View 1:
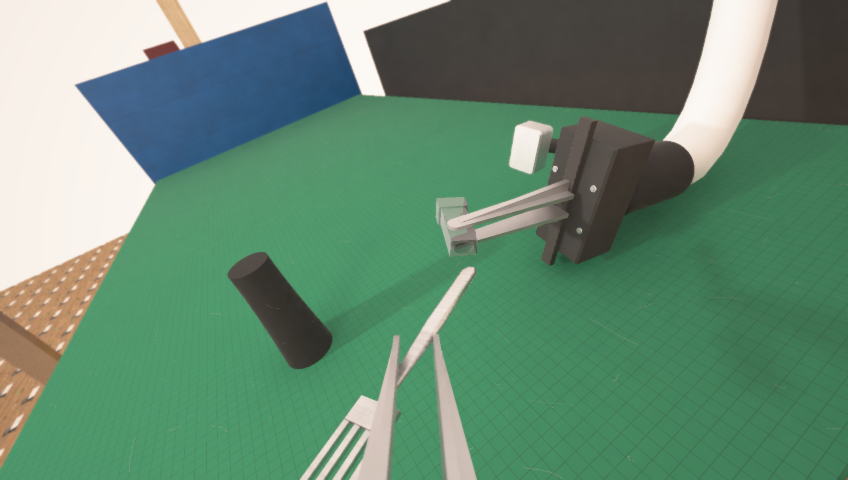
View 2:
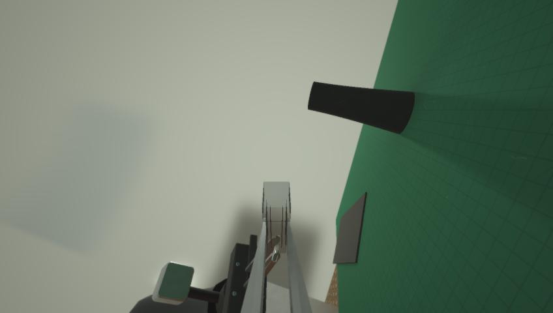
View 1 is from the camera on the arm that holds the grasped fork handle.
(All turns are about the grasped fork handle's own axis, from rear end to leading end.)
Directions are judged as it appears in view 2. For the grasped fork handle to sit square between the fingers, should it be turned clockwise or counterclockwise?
Counterclockwise

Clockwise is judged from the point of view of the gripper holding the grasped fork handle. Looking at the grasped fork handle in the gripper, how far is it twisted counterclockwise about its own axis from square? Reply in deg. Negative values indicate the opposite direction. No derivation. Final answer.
+17

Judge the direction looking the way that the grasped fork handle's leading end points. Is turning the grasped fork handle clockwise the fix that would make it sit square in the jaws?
Yes

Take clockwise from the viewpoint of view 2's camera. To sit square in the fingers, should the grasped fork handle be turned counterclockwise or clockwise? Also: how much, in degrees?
17 degrees counterclockwise
